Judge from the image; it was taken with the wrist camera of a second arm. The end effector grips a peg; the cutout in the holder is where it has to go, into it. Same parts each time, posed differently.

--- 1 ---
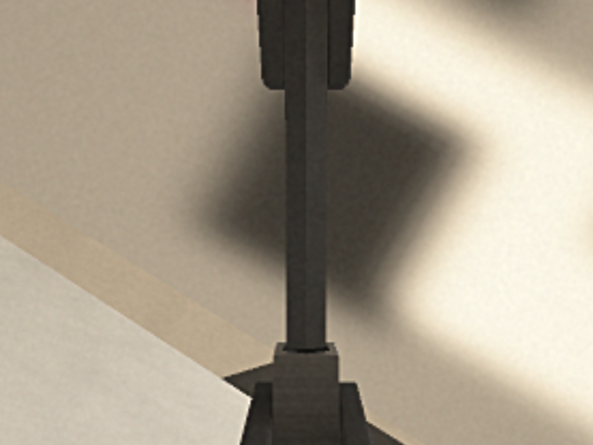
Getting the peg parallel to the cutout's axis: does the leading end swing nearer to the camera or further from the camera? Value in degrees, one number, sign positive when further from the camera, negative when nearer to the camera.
0
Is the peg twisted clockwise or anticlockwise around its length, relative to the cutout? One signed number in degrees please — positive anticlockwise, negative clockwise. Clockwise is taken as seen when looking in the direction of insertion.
0
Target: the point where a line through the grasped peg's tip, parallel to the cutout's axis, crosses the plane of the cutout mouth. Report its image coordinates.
(306, 348)
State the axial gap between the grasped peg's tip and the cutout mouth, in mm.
0.8

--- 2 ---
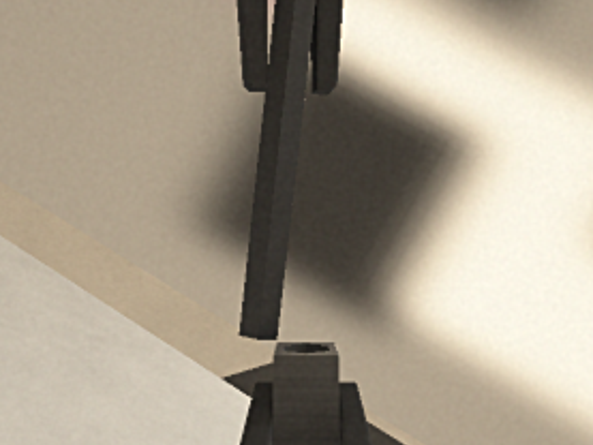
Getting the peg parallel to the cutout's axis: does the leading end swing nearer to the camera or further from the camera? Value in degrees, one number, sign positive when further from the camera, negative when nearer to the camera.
0
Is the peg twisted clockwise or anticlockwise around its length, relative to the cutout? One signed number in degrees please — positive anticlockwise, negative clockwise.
1
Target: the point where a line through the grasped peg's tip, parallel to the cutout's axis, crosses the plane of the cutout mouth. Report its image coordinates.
(258, 343)
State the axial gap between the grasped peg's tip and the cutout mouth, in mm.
1.7

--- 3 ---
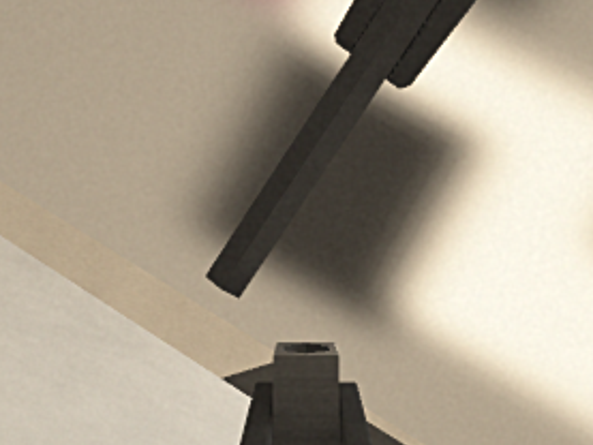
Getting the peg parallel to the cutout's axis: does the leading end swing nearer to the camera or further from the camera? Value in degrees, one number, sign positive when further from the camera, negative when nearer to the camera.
-7
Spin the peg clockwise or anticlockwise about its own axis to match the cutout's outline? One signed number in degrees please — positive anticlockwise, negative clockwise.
-2
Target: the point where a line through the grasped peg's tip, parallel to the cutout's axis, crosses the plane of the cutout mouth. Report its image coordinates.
(224, 348)
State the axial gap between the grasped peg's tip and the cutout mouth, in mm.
14.7
